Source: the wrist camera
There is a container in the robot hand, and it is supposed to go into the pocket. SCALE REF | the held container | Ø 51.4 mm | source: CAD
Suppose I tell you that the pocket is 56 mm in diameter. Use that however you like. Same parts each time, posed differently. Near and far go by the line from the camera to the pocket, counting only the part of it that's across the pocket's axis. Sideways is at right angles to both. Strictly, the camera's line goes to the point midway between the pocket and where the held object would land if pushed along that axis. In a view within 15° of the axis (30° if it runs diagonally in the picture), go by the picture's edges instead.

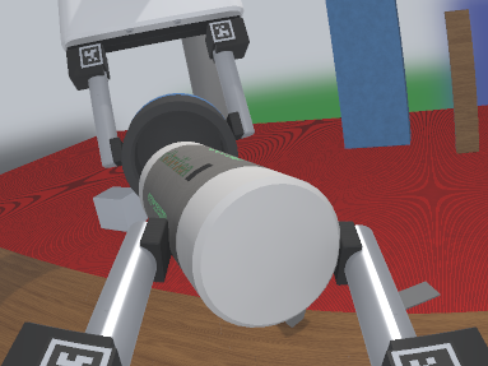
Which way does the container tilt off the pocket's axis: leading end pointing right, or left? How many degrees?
left, 13 degrees

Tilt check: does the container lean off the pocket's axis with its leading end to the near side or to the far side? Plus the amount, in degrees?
far side, 9 degrees
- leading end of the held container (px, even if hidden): (184, 187)

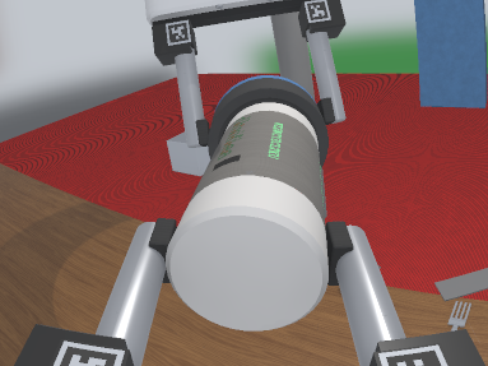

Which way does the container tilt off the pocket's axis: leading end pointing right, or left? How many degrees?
right, 6 degrees

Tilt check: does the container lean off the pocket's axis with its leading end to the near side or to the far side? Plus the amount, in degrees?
far side, 2 degrees
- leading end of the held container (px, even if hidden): (270, 147)

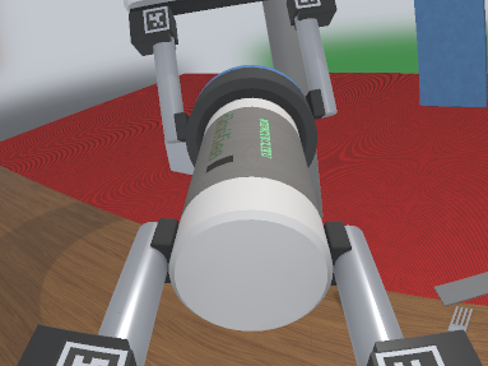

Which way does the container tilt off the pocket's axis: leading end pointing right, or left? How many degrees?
0 degrees

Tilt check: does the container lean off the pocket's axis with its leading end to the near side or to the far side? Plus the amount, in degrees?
0 degrees
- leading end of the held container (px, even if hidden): (251, 142)

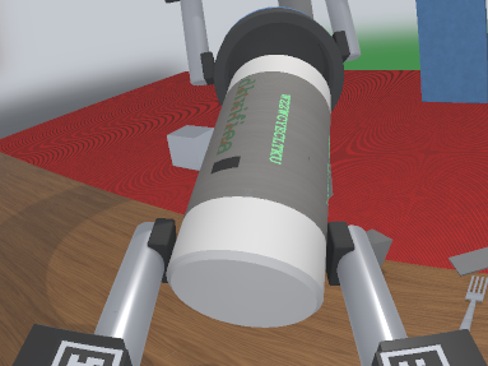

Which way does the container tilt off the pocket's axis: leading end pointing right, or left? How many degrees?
right, 13 degrees

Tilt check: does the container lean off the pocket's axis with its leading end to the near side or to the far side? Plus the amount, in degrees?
near side, 17 degrees
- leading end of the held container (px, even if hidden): (279, 96)

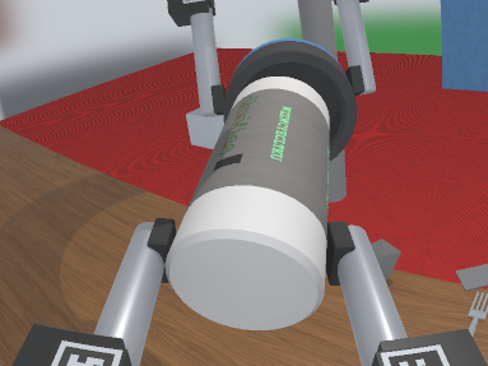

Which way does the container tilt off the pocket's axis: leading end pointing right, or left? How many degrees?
right, 7 degrees

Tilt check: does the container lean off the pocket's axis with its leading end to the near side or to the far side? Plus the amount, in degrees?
near side, 6 degrees
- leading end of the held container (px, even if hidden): (280, 119)

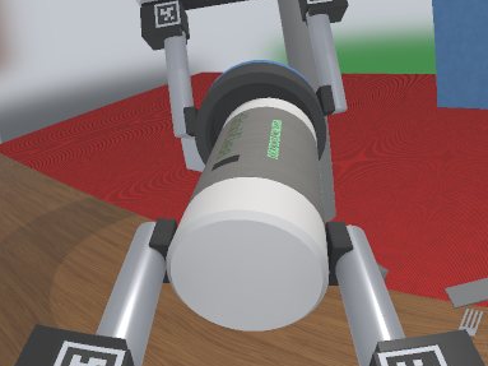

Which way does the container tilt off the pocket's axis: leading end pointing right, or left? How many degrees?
right, 3 degrees

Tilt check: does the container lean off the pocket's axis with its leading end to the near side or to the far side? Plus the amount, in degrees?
0 degrees
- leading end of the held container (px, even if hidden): (268, 142)

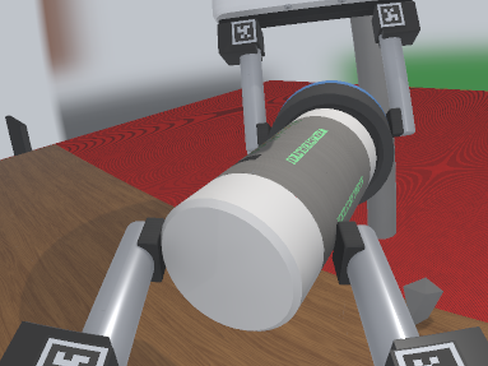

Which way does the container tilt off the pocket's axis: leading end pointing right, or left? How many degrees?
right, 15 degrees

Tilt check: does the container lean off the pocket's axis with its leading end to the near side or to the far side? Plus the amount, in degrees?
far side, 1 degree
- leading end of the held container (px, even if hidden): (329, 154)

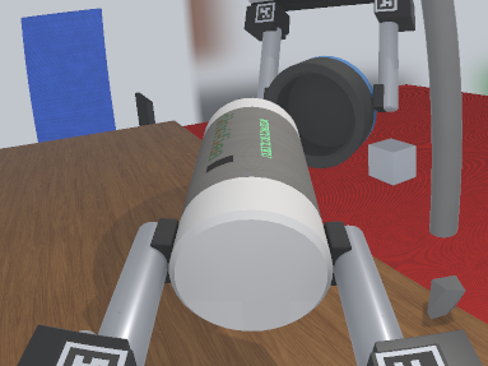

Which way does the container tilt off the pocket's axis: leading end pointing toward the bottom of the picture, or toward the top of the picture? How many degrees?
up, 20 degrees

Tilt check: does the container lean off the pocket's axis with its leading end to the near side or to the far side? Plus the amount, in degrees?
far side, 25 degrees
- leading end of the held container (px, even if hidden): (251, 142)
